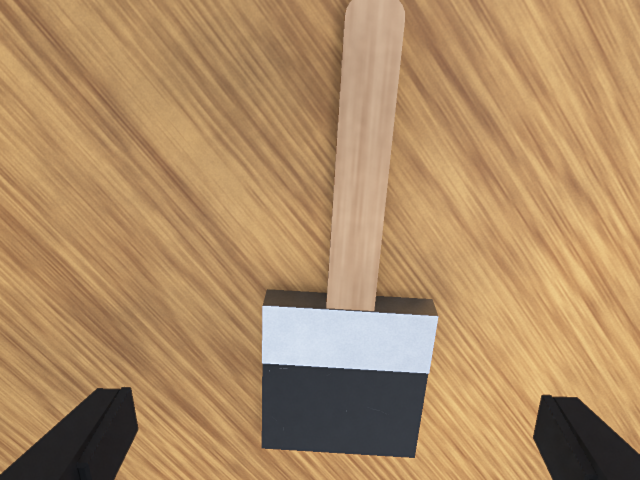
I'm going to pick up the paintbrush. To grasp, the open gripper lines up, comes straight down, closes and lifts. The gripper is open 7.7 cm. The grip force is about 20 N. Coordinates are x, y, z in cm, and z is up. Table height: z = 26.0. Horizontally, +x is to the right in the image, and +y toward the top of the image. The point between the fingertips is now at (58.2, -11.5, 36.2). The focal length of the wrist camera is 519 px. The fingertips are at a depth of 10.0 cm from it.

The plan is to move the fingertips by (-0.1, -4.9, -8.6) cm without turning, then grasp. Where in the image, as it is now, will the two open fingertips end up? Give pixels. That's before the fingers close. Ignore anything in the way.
(231, 355) and (432, 358)

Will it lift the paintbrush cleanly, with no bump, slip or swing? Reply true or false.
false
